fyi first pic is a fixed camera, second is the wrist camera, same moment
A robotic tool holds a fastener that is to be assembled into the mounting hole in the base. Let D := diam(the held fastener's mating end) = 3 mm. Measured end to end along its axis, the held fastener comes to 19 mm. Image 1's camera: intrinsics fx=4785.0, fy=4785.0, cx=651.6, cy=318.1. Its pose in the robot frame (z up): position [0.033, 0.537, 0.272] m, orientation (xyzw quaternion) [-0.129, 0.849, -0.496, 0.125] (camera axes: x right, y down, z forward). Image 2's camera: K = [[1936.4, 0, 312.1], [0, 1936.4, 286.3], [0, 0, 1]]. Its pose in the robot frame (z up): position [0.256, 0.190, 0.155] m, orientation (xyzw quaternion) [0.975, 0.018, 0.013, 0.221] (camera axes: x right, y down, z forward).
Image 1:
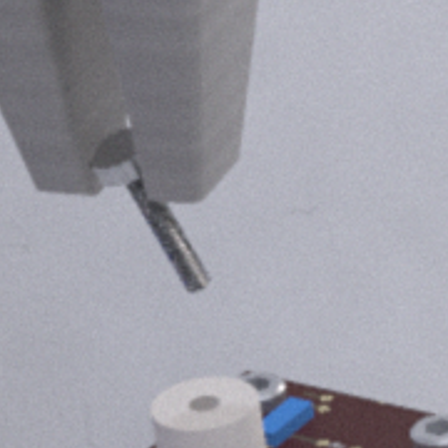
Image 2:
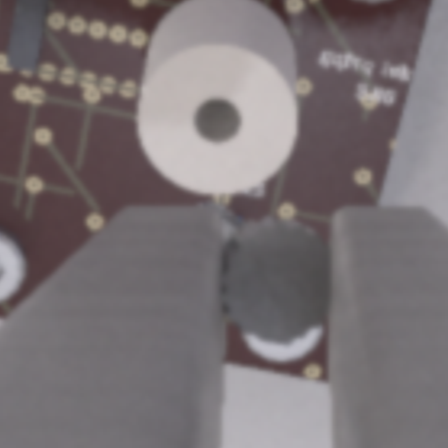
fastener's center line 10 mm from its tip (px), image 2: (244, 252)
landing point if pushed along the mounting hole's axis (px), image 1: (214, 393)
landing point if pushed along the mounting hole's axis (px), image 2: (214, 150)

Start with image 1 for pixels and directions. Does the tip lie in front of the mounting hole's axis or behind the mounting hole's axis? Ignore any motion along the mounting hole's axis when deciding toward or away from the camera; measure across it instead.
behind

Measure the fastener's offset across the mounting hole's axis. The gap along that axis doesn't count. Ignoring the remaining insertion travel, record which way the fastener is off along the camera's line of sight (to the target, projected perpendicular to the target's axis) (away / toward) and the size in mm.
Away, 2.0 mm
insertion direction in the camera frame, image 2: [-0.02, -0.43, 0.90]

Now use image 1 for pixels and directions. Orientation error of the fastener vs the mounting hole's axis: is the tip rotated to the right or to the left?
right

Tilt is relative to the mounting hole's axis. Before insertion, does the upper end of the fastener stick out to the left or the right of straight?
left
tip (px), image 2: (209, 222)

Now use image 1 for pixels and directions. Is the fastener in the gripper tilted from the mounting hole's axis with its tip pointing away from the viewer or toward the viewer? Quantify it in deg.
away, 4 deg

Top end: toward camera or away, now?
toward

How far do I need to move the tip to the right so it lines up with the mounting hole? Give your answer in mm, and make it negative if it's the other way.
-1.2

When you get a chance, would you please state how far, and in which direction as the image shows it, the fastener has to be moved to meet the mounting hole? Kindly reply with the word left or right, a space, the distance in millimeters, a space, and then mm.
left 1.2 mm
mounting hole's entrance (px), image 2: (217, 120)
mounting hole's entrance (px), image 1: (204, 403)
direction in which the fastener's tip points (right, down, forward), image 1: [0.38, 0.75, 0.54]
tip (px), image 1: (198, 284)
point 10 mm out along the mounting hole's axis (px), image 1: (192, 322)
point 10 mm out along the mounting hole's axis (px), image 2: (213, 172)
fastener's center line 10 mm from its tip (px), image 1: (157, 214)

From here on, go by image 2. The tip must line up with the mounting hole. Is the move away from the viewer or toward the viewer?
toward

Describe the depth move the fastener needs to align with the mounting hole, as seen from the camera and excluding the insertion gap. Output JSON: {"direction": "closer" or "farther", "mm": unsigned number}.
{"direction": "closer", "mm": 2.3}
